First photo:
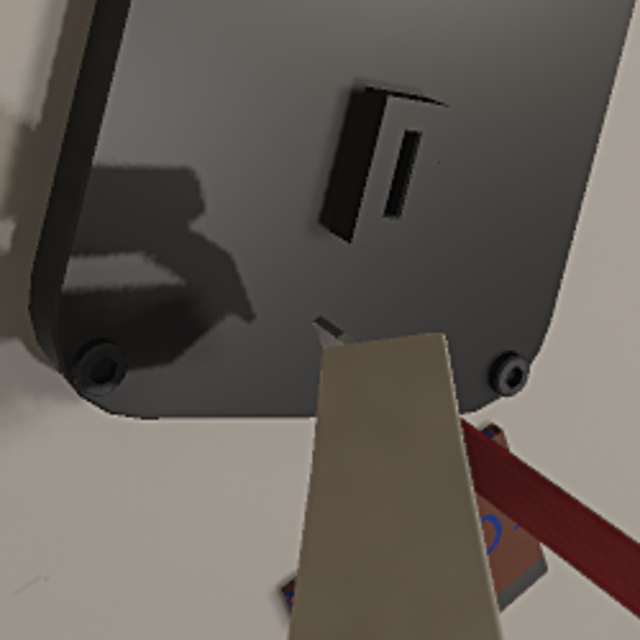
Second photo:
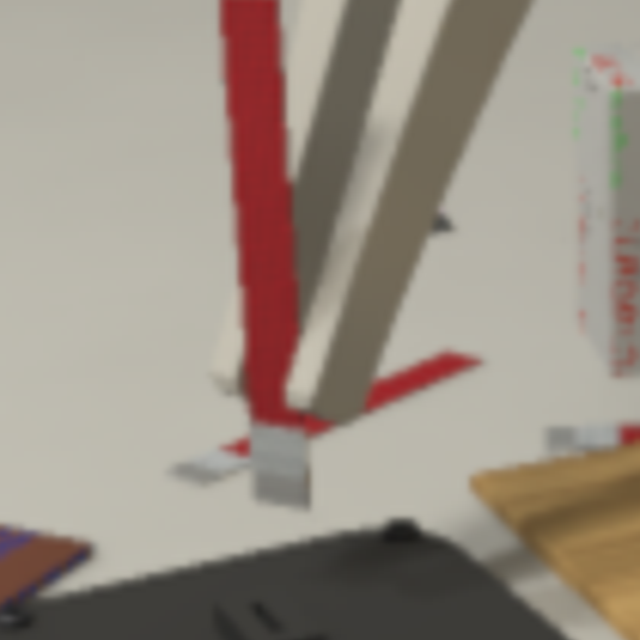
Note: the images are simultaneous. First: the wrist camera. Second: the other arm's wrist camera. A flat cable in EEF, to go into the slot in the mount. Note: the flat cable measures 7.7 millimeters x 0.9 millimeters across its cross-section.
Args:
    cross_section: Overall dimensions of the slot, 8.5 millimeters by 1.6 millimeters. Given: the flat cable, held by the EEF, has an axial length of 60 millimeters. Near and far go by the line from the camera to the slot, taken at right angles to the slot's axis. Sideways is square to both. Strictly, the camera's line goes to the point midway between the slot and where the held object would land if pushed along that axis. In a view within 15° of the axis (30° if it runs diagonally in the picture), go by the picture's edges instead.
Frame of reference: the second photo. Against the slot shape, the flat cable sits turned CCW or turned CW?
CCW
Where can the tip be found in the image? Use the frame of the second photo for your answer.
(282, 504)
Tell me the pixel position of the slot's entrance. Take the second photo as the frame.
(267, 616)
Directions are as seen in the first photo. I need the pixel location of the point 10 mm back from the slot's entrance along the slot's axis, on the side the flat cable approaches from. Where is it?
(465, 204)
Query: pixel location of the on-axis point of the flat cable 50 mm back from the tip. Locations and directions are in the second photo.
(254, 85)
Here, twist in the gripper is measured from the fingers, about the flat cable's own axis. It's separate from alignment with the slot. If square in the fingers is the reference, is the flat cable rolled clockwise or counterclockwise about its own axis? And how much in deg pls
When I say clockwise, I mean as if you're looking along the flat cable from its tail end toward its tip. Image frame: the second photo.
counterclockwise, 8 deg
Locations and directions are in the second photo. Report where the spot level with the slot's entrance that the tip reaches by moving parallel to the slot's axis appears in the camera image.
(285, 552)
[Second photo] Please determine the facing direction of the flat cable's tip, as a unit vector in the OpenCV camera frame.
[0.10, 0.86, 0.49]
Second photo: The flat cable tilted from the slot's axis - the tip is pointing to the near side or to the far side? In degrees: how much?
0 deg
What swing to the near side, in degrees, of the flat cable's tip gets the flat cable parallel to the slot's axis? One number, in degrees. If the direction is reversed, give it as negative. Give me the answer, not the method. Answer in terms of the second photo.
0
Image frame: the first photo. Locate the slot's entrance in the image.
(402, 174)
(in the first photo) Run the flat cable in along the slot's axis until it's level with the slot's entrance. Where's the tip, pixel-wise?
(293, 325)
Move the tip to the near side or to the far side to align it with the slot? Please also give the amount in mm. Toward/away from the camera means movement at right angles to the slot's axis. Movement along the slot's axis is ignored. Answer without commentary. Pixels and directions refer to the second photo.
near side, 17.9 mm
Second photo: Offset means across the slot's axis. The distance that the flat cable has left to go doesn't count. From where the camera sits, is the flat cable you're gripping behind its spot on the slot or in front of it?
Behind
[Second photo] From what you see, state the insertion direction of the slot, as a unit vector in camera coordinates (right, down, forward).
[0.10, 0.86, 0.49]
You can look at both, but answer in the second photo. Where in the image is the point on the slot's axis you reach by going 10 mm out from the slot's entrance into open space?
(262, 536)
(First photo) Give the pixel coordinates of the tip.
(328, 351)
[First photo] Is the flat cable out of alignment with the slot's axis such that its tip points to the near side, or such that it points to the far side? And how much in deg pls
0 deg
